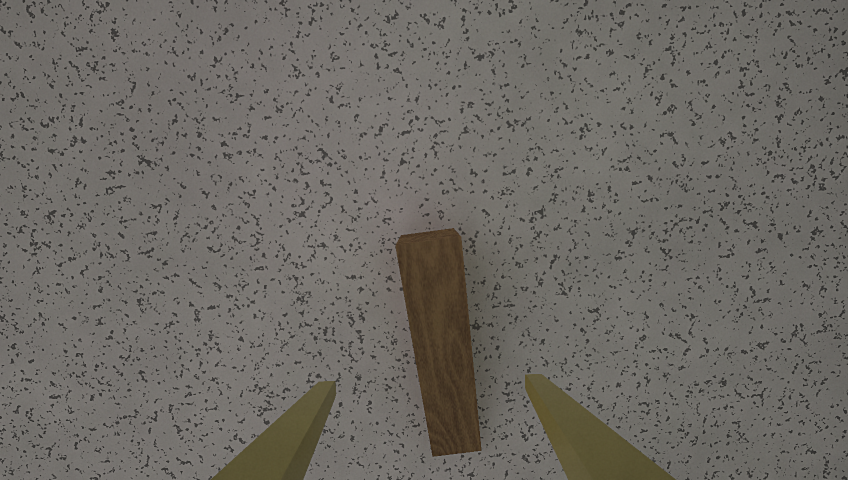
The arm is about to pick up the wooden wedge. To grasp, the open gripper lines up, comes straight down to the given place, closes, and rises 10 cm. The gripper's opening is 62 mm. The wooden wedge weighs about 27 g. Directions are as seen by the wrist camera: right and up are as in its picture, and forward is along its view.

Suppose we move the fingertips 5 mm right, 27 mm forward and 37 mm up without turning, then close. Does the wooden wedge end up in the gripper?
Yes
